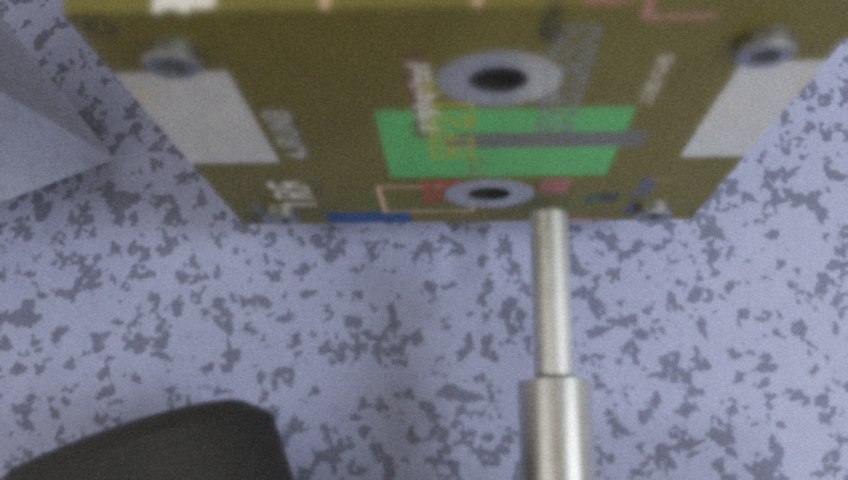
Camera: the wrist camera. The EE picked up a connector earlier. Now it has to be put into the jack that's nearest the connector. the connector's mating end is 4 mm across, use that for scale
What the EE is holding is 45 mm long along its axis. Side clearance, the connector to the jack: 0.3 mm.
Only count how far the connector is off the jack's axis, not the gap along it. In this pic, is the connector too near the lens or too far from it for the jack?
Too far
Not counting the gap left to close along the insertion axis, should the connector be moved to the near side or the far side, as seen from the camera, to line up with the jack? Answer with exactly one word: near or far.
near
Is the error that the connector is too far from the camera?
Yes
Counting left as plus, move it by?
6.2 mm
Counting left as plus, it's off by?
-6.2 mm
